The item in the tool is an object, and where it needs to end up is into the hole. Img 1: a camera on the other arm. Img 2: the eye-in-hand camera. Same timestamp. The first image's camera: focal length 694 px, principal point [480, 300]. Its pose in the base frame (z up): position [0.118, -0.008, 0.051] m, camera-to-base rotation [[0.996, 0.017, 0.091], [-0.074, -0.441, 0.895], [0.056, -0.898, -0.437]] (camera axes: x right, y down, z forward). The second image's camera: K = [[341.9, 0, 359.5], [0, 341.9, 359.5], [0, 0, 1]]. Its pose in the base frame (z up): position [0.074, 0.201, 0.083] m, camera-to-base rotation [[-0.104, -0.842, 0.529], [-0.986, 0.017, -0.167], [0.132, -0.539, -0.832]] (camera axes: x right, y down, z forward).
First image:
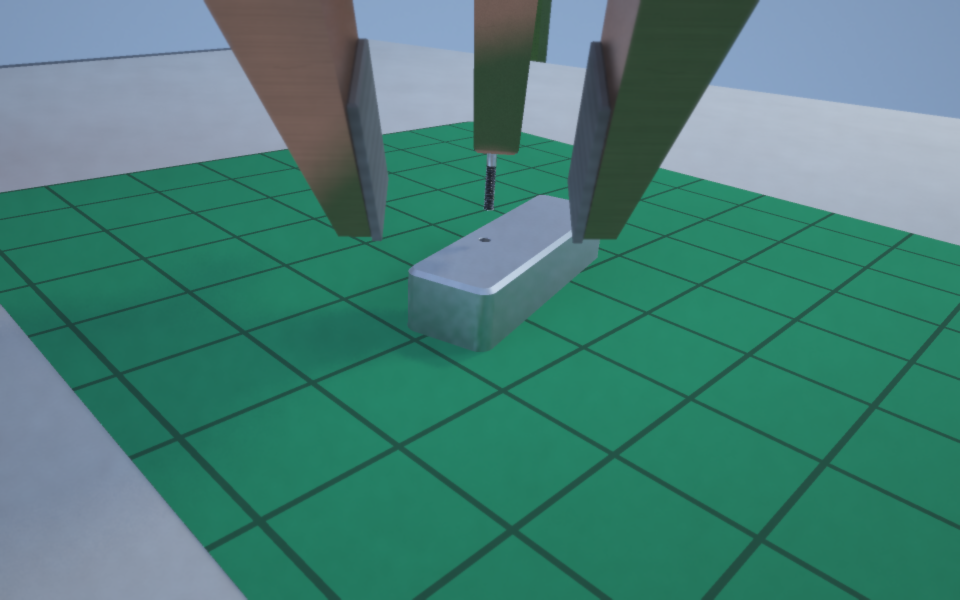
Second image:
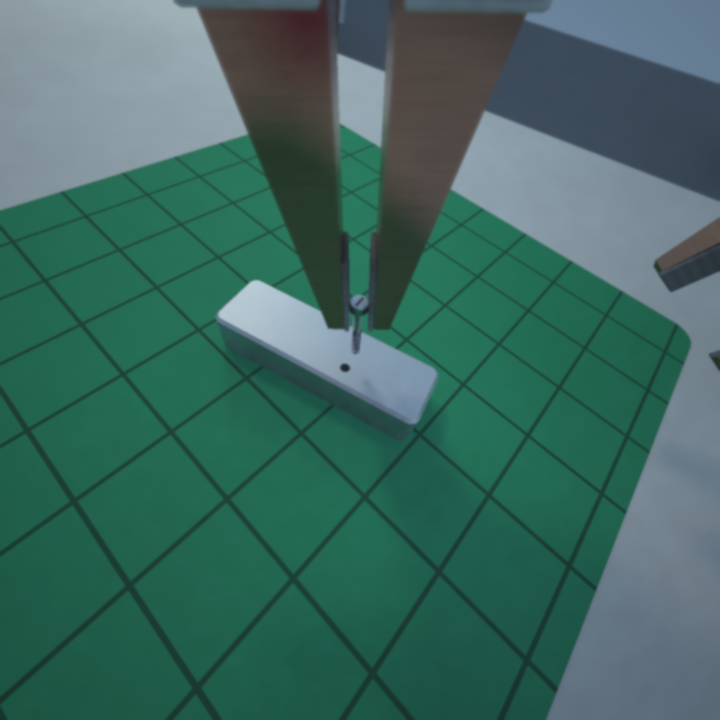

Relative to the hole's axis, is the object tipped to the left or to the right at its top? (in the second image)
left
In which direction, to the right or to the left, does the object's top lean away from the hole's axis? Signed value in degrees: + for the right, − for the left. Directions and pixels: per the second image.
-4
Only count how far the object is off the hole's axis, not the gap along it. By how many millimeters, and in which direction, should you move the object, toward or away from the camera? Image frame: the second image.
1 mm toward the camera
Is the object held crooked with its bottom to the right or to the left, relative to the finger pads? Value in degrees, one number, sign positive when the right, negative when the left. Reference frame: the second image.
-3
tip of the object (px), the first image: [488, 209]
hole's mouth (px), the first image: [484, 239]
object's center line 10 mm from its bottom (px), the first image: [490, 175]
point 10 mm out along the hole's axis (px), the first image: [486, 207]
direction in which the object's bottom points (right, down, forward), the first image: [-0.06, 0.93, 0.37]
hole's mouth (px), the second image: [345, 367]
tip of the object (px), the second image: [355, 350]
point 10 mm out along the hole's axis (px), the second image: [347, 352]
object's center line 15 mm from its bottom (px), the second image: [357, 322]
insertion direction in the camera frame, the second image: [-0.13, 0.54, 0.83]
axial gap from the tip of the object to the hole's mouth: 10 mm
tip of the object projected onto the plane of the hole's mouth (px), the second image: [351, 366]
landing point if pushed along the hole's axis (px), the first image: [486, 242]
